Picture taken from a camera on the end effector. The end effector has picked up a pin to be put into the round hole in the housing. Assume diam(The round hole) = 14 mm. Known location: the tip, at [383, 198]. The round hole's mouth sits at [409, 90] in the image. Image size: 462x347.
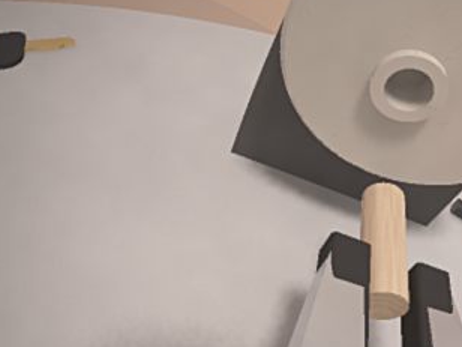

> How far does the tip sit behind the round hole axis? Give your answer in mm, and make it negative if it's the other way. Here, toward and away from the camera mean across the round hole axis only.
+27.4
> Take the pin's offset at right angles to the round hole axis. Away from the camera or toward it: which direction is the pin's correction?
Toward the camera.
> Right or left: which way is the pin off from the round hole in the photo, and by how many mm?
Left, 7.8 mm
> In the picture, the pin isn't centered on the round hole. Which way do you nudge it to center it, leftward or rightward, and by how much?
Rightward, 7.8 mm
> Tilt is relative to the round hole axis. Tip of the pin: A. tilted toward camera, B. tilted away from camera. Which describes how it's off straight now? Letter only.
B
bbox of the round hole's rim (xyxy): [384, 68, 434, 110]
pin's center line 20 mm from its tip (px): [382, 251]
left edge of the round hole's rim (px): [383, 90]
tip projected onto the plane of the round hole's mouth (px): [383, 164]
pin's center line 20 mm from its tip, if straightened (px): [382, 253]
